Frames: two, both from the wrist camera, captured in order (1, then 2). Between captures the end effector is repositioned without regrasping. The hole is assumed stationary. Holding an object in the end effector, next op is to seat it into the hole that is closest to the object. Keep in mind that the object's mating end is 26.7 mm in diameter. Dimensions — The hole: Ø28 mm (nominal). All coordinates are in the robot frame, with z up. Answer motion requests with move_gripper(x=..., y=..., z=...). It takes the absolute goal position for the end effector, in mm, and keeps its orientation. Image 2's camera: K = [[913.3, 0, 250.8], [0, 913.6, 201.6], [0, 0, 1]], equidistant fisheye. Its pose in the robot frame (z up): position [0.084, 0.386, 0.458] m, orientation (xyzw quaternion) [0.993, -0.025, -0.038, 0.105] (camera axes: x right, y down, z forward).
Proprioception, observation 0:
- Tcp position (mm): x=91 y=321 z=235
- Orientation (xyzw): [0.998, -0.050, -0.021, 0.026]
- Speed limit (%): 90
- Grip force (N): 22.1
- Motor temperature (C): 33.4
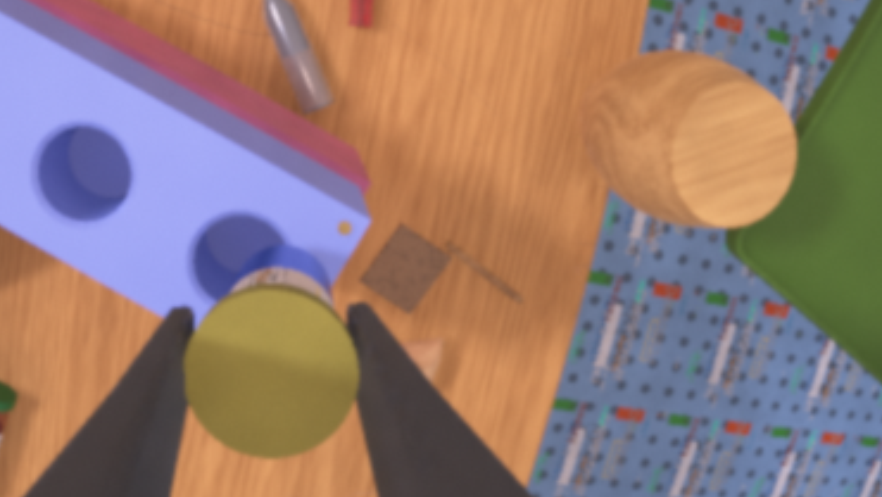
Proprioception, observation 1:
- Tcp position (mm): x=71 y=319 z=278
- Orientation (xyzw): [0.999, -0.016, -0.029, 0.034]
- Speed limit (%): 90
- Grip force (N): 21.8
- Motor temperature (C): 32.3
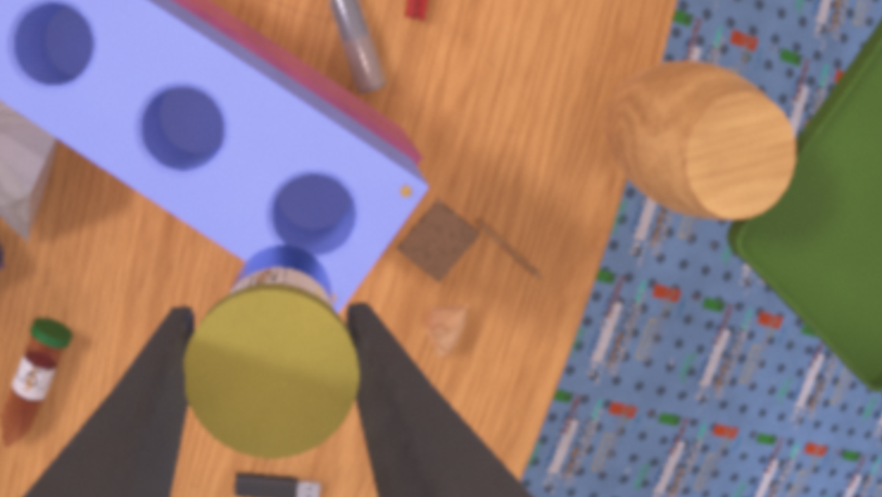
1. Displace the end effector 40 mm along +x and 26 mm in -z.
move_gripper(x=111, y=319, z=252)
